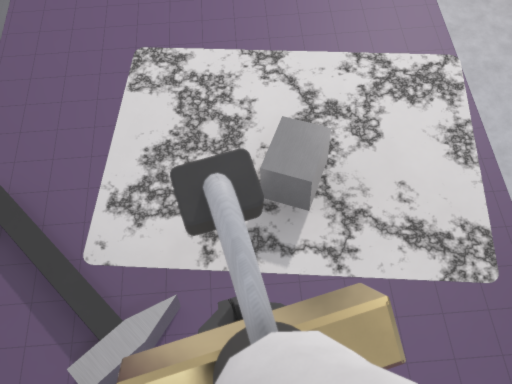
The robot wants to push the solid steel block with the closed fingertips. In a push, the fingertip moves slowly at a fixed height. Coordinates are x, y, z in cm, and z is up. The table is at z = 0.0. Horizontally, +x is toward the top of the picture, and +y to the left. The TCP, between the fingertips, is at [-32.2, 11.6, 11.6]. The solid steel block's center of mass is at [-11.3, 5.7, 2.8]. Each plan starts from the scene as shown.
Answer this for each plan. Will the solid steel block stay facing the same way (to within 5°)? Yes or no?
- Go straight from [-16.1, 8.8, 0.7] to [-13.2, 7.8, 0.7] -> No
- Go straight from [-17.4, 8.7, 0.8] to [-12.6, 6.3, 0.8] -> Yes
